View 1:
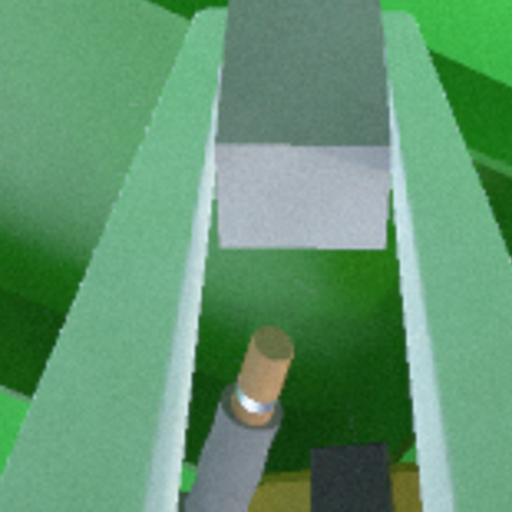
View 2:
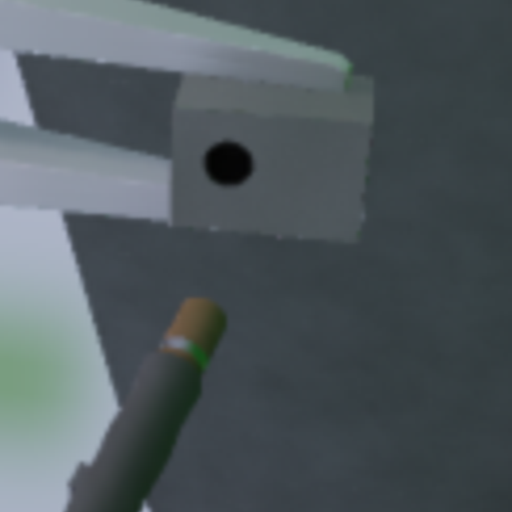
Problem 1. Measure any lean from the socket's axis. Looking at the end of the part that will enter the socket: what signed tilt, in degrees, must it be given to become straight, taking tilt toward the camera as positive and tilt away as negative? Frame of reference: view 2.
-18°
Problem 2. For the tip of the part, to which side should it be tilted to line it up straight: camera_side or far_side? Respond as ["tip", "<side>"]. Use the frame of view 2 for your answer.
["tip", "far_side"]
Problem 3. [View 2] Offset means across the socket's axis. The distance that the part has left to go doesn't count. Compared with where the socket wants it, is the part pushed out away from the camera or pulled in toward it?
Pushed out
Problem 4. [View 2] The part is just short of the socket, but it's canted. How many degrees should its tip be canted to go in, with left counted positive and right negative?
+12°
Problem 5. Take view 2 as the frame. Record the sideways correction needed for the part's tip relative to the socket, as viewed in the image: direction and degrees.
Left, 12°
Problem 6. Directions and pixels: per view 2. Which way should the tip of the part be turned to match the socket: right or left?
Left
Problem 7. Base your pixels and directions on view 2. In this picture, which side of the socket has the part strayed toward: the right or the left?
It has strayed toward the right.
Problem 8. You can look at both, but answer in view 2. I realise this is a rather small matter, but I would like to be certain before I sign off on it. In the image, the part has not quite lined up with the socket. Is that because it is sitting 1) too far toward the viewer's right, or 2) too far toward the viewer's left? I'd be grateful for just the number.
1
